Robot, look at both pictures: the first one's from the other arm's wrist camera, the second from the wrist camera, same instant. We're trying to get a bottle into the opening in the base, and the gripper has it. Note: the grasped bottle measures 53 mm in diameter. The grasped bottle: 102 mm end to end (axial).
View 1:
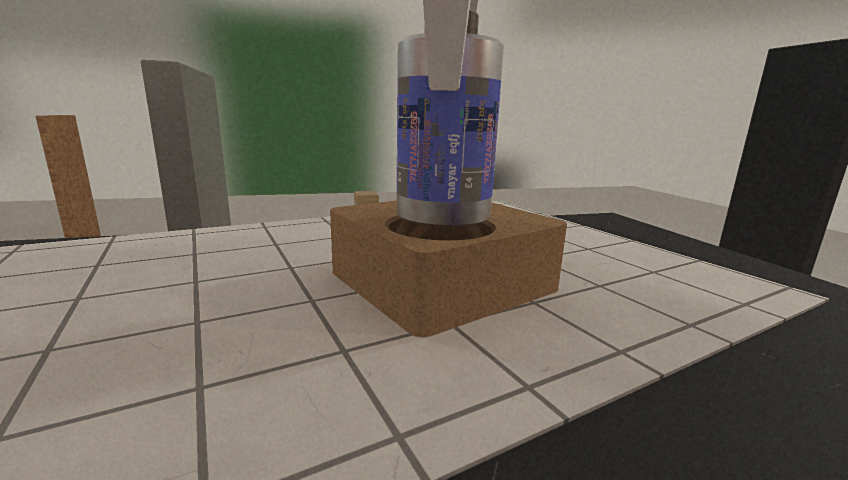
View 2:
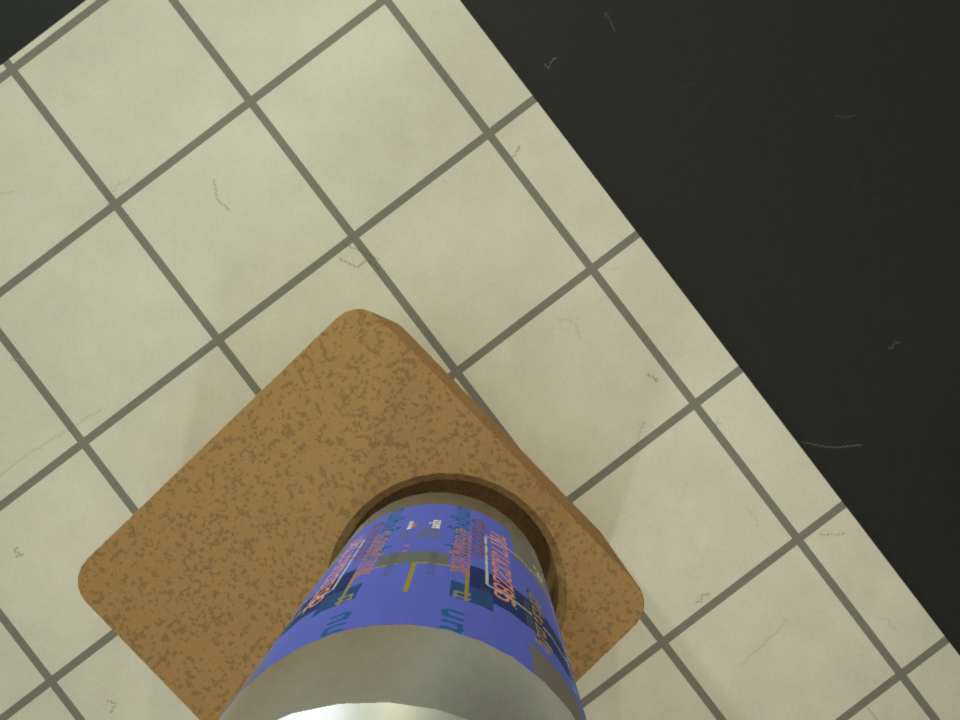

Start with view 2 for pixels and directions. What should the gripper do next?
It's lined up and straight, so slide it straight in.
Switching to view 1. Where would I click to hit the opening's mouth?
x=440, y=224
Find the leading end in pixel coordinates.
x=443, y=216
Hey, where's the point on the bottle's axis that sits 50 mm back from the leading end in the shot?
x=447, y=124
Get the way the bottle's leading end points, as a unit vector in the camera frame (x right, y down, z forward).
[-0.03, 0.96, 0.29]
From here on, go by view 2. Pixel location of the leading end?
x=439, y=596
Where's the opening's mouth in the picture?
x=446, y=594
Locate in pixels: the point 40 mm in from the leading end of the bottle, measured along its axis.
x=423, y=689
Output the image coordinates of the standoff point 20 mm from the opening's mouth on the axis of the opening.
x=440, y=631
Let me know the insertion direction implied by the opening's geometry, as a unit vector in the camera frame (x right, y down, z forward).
[0.00, 0.00, 1.00]
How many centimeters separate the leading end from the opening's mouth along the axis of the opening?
0.4 cm
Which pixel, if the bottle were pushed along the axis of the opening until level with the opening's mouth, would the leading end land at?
x=440, y=589
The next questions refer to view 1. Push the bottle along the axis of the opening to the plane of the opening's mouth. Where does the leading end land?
x=442, y=223
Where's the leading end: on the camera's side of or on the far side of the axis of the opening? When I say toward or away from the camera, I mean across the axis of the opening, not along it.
Far side
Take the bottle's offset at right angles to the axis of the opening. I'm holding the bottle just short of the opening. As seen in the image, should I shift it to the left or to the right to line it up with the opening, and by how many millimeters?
To the left, 1 mm
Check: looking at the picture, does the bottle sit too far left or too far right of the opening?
Too far right
